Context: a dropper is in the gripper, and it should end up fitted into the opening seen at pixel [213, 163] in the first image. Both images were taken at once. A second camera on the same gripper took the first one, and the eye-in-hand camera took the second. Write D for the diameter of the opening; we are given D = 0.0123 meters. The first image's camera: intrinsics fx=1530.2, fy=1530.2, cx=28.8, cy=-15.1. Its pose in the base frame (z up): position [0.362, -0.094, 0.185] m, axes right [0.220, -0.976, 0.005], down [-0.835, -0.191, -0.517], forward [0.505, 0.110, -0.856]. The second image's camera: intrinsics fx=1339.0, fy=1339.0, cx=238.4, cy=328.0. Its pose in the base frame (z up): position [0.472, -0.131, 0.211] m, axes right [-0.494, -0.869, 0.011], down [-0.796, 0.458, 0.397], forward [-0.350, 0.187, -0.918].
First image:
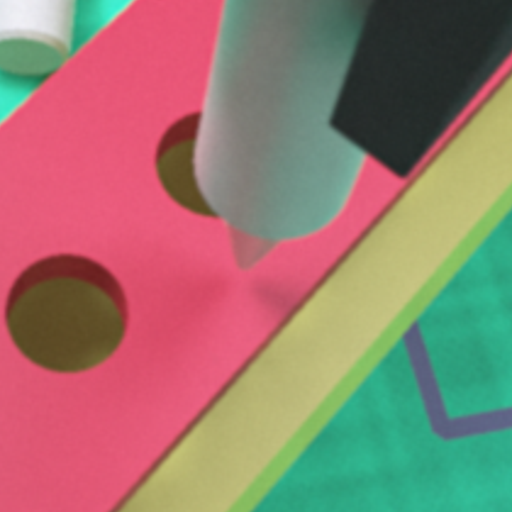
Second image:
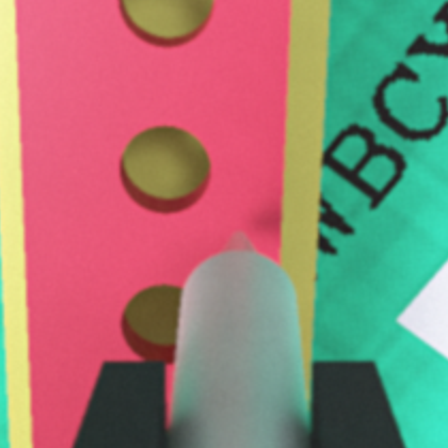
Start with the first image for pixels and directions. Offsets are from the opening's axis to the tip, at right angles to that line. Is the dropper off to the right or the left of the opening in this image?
The right
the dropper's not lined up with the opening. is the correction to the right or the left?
to the left
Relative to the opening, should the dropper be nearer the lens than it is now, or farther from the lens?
Farther
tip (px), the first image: (244, 261)
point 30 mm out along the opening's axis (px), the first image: (250, 20)
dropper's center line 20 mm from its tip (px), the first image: (269, 177)
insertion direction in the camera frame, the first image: [0.00, 0.52, 0.86]
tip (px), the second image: (238, 238)
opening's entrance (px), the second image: (165, 170)
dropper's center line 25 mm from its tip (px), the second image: (238, 312)
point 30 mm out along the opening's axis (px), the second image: (154, 246)
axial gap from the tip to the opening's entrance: 4.4 mm
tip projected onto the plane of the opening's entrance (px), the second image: (238, 227)
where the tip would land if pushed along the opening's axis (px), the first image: (239, 277)
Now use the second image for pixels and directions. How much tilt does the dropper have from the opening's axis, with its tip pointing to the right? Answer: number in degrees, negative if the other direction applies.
1
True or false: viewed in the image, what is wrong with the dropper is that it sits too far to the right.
True
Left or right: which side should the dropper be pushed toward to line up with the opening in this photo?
left
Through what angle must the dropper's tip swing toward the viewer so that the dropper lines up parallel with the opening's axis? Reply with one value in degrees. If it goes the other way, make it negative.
-1
